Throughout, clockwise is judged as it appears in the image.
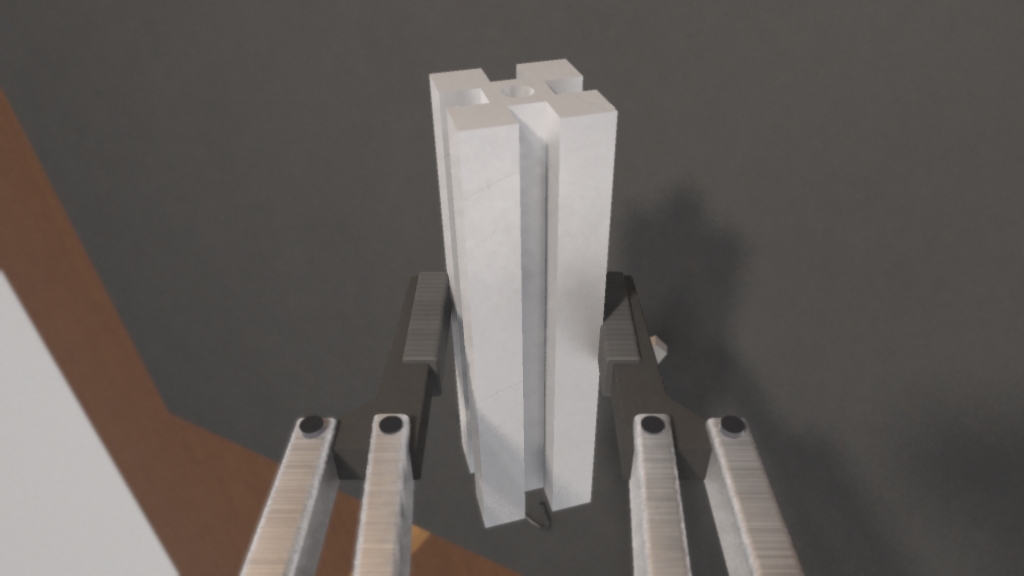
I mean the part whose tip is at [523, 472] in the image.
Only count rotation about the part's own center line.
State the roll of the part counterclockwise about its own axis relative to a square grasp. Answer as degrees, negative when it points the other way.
+16
